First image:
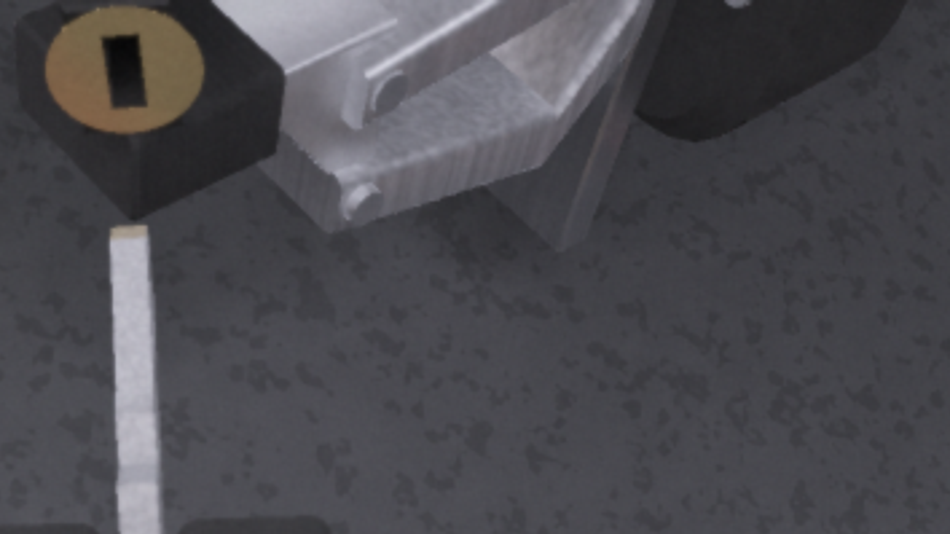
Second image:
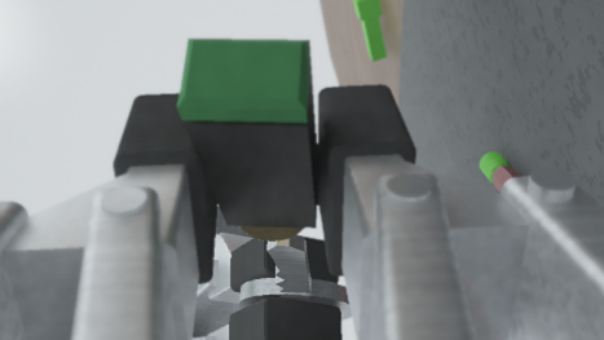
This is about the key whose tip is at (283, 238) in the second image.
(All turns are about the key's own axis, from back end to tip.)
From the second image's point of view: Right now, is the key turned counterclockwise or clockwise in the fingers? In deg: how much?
Clockwise, 5°
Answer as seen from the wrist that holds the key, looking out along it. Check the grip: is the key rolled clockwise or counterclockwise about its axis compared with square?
Counterclockwise
